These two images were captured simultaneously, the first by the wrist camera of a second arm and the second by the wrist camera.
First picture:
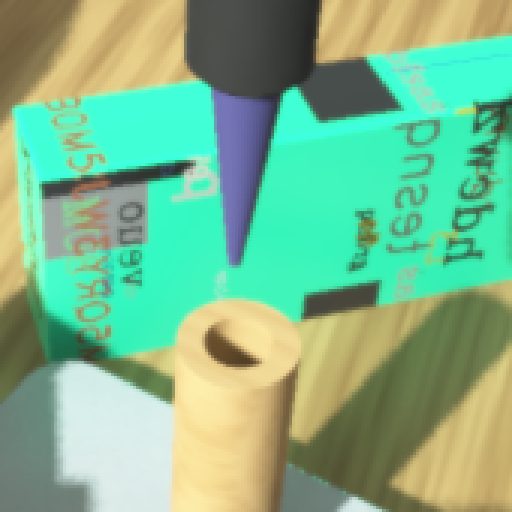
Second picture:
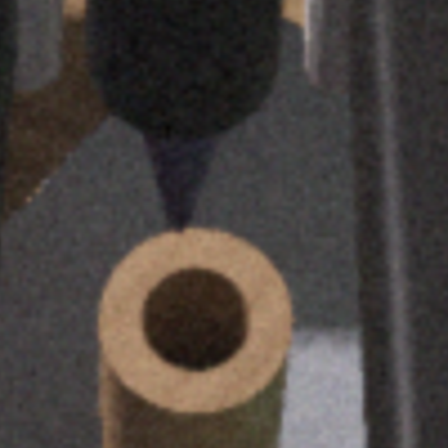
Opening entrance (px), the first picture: [238, 342]
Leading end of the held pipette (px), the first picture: [234, 262]
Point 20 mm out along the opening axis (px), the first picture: [251, 189]
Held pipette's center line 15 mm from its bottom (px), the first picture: [244, 134]
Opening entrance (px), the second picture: [195, 318]
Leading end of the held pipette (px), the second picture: [178, 222]
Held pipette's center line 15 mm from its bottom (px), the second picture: [181, 114]
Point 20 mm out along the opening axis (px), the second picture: [200, 188]
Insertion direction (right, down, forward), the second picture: [-0.02, 0.59, 0.81]
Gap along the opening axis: 0.012 m
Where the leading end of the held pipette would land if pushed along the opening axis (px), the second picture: [177, 300]
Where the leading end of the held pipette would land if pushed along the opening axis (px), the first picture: [227, 352]
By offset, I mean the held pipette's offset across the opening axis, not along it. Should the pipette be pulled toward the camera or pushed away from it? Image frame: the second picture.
pulled
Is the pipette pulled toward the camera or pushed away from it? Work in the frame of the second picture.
pushed
